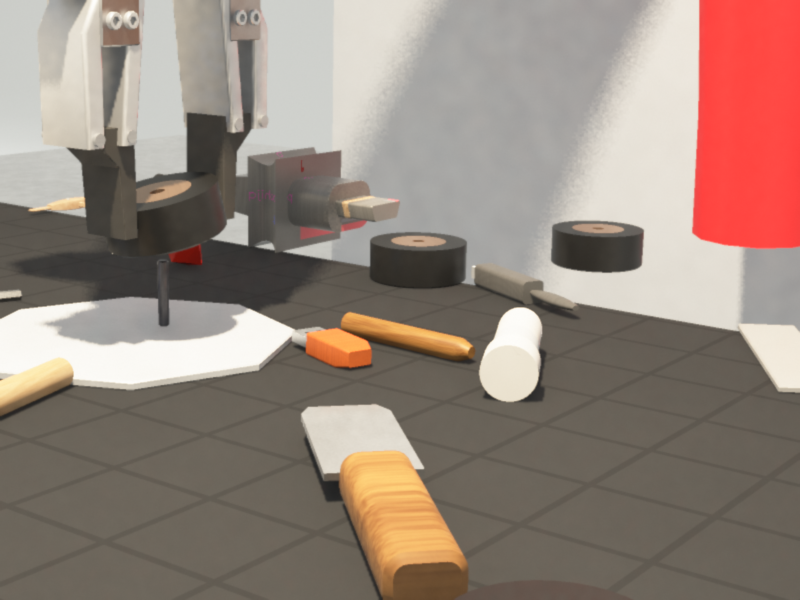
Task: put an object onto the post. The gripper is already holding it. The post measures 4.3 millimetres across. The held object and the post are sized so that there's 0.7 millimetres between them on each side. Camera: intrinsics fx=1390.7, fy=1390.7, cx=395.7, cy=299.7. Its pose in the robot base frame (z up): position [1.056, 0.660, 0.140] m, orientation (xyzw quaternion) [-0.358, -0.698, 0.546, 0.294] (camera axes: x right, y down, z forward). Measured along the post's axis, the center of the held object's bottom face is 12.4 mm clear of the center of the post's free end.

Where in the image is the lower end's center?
[168, 236]

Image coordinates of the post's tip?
[162, 260]

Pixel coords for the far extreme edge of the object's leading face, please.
[166, 220]

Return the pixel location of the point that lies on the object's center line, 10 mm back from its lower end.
[162, 211]

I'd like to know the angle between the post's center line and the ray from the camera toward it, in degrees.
78

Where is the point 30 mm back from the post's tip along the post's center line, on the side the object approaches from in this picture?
[161, 183]

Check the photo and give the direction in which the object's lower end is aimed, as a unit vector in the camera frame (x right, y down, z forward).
[0.17, 0.92, 0.36]

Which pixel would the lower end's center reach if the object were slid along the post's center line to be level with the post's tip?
[169, 268]

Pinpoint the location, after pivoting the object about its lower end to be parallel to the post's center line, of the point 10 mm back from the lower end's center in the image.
[168, 210]

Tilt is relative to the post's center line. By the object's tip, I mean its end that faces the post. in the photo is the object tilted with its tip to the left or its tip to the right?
right

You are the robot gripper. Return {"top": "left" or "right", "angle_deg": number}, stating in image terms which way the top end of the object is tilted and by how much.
{"top": "left", "angle_deg": 12}

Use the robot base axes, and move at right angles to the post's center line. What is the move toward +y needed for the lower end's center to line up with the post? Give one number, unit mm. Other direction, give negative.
-12.9

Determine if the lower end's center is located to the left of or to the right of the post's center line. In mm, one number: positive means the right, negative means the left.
2.3

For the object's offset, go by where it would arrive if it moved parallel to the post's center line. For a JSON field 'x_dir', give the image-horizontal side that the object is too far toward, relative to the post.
right

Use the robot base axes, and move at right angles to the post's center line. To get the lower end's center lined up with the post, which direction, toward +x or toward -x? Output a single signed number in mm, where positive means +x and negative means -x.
-10.0

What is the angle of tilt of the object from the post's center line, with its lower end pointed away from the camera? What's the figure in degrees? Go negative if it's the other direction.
6

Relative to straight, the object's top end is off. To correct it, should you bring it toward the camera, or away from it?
away

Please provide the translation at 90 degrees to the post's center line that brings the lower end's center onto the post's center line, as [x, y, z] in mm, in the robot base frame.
[-10.0, -12.9, 0.0]

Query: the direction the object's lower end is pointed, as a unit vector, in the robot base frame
[-0.22, 0.08, -0.97]

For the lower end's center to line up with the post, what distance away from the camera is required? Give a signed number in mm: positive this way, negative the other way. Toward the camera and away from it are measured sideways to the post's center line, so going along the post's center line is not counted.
16.2

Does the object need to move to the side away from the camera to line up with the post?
Yes

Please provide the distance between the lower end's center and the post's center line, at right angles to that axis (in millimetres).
16.3
